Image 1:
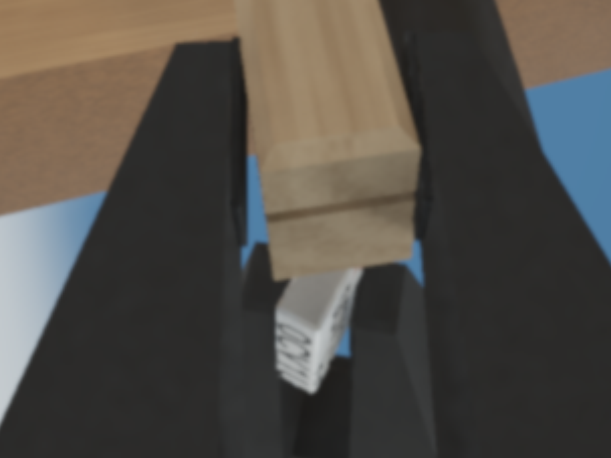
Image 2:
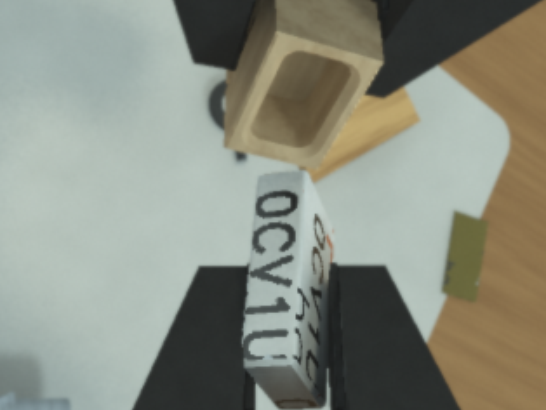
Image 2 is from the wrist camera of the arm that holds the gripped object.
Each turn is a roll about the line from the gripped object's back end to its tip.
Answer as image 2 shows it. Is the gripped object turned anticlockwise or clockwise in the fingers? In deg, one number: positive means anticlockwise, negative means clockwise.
16.8
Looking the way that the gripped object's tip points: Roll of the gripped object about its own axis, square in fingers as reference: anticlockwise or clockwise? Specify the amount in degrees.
Anticlockwise, 16.8°
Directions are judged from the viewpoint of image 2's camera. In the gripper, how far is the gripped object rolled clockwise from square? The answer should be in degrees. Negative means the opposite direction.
-16.8
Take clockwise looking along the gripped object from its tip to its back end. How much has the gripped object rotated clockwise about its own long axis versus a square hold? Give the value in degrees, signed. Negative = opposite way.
16.8
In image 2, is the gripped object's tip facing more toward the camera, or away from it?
Away
